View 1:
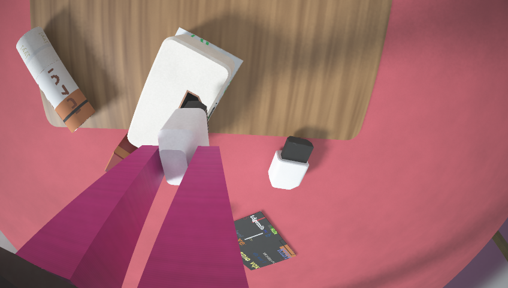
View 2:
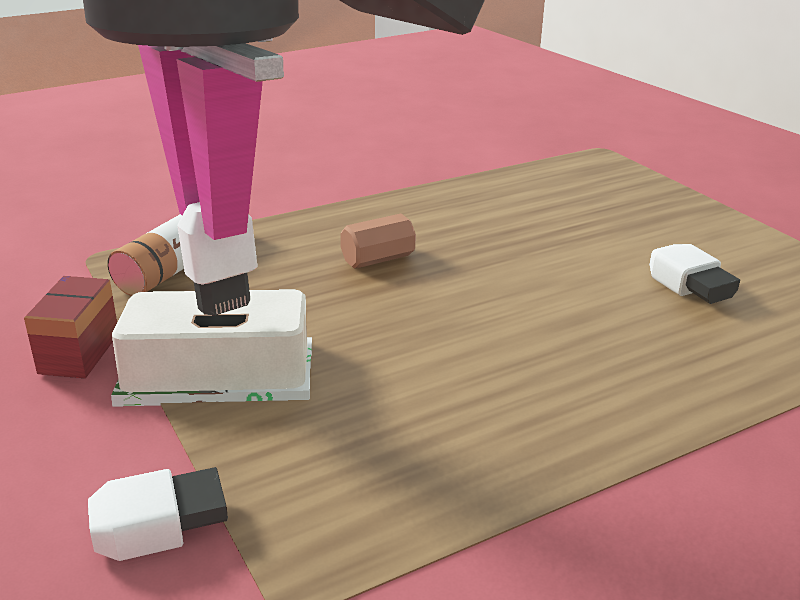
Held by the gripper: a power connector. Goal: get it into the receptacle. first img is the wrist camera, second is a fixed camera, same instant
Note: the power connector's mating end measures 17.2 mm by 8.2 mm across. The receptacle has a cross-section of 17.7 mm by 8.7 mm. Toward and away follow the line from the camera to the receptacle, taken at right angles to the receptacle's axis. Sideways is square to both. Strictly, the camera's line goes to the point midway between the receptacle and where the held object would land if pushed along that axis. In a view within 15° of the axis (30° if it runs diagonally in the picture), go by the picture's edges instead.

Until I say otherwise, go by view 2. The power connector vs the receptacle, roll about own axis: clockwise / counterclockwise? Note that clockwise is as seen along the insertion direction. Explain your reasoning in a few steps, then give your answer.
Across its tip, its midline runs from (202, 313) to (249, 299)
Matched to the receptacle, that would run from (200, 307) to (252, 304)
So it's rolled about 31° counterclockwise
Final answer: counterclockwise
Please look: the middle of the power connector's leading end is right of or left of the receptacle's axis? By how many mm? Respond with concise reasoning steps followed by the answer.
Tip at (226, 306), receptacle at (219, 320)
Gap along the axis ≈ 8.7 mm
Pushed straight in, it lands at (228, 329)
Its miss has a component of 8.0 px right
Scale that way ≈ 2.97 px/mm
Offset = 8.0 / 2.97 = 2.7 mm
Final answer: right, 2.7 mm
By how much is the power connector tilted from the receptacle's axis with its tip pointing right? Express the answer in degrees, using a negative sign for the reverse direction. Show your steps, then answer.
Tip at (226, 306)
20 mm back along its center line: (219, 251)
If it were straight, that would be at (222, 251)
The difference has a component of 3.0 px left
At about 3.13 px/mm, that's 3.0 / 3.13 = 1.0 mm
Its rear end leans asin(1.0 / 20) = 3° that way, so its tip points right
Final answer: 3
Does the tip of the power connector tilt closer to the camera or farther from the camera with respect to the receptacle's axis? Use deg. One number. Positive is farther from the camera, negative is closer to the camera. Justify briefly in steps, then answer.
If it were straight, the power connector would be seen about 64° from end-on
It's seen about 64° from end-on
Its rear end leans 64 - 64 = 0°
Final answer: 0
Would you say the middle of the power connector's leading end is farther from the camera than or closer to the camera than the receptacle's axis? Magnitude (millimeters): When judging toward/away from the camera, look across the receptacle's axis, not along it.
closer, 6.9 mm
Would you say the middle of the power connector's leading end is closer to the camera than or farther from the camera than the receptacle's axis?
closer
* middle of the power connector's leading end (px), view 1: (199, 118)
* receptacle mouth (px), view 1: (188, 111)
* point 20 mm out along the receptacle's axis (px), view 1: (176, 129)
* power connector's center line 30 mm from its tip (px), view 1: (180, 156)
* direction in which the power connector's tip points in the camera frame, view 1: [0.02, -0.53, 0.85]
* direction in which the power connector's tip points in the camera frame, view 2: [0.03, 0.89, 0.45]
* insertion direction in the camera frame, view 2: [-0.01, 0.90, 0.43]
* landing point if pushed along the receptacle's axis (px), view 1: (202, 111)
